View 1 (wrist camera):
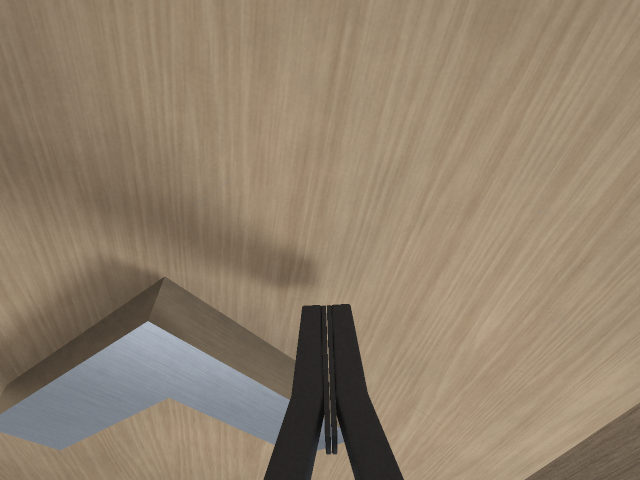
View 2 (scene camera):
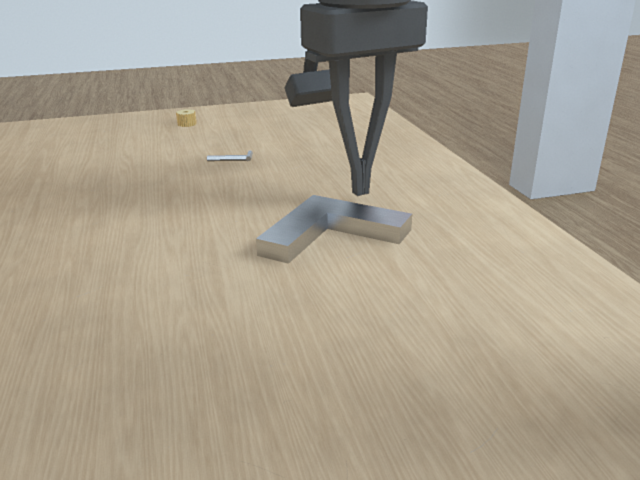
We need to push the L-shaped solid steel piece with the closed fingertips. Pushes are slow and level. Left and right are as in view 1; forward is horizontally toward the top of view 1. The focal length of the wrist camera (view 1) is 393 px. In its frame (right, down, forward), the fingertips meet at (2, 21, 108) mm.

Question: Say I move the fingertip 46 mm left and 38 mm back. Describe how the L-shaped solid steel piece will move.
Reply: It slides along with almost no turn.

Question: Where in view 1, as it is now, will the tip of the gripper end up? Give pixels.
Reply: (189, 388)

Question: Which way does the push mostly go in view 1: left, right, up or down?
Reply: left

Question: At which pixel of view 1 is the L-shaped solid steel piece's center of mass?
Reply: (176, 386)
